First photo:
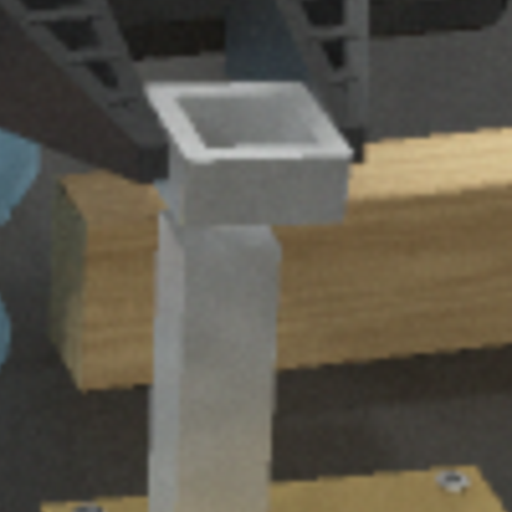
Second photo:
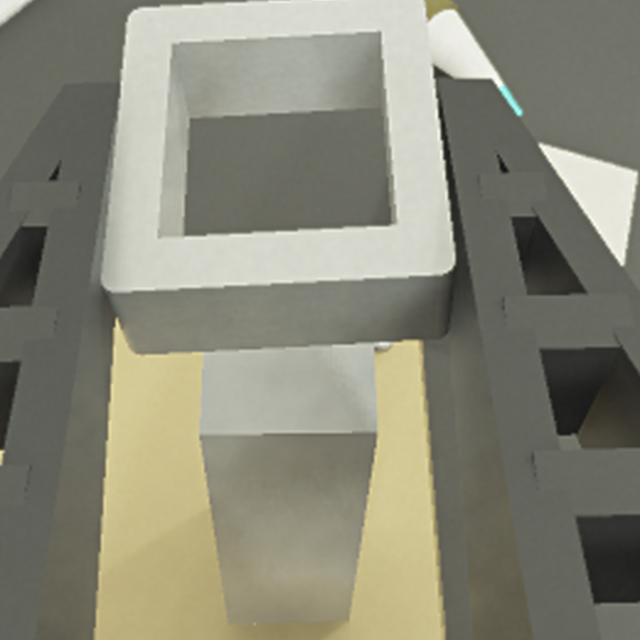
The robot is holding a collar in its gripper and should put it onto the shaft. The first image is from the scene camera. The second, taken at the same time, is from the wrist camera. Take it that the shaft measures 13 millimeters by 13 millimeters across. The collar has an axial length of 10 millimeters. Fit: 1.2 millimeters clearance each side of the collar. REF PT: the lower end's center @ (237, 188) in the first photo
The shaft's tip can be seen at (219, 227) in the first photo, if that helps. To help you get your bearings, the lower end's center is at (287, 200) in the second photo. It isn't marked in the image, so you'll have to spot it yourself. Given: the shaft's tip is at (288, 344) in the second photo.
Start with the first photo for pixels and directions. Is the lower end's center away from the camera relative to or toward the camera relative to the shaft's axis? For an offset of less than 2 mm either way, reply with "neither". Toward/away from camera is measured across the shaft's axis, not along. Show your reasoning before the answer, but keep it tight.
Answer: The first photo: lower end at (237, 188), shaft at (219, 227)
The second photo: lower end at (287, 200), shaft at (288, 344)
Let g be the gap along the axis, d the offset away from the first photo's camera, and s the offset to the right in the first photo
s ≈ 2.2 mm
In the first photo it looks 5.4 mm out along the axis: 0.88 g + 0.47 d = 5.4
In the second photo it looks 9.9 mm out along the axis: 0.38 g - 0.88 d + 0.27 s = 9.9
Solving: g = 9.6 mm, d = -6.4 mm
=> Toward

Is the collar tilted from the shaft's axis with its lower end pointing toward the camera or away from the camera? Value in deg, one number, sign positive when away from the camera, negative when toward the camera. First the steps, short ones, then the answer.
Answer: If it were straight, the collar would be seen about 62° from end-on
It's seen about 64° from end-on
Its upper end leans 64 - 62 = 2° away from the camera, so its lower end points toward the camera
=> -2
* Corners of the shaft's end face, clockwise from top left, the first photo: (158, 209), (252, 201), (281, 246), (185, 254)
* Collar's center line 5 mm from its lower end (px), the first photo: (241, 154)
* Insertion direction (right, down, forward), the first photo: [0.05, 0.91, 0.41]
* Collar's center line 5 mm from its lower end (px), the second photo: (282, 165)
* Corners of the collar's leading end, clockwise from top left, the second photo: (149, 84), (421, 69), (452, 340), (126, 357)
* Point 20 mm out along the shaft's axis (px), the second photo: (289, 214)
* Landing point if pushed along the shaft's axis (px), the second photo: (287, 260)
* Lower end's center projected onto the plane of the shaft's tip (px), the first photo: (234, 251)

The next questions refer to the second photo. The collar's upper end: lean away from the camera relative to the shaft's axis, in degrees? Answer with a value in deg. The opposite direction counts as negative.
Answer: 0
